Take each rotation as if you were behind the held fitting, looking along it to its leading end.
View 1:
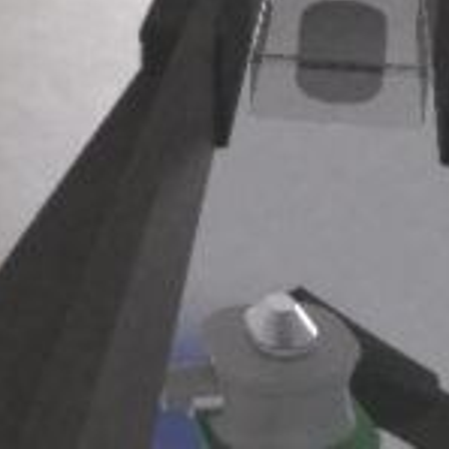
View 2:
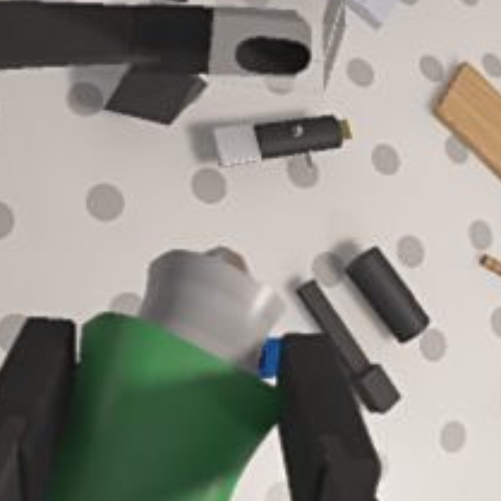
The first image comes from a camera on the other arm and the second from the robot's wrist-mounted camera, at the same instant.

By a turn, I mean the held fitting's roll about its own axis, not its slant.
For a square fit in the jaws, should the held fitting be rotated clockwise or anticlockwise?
anticlockwise
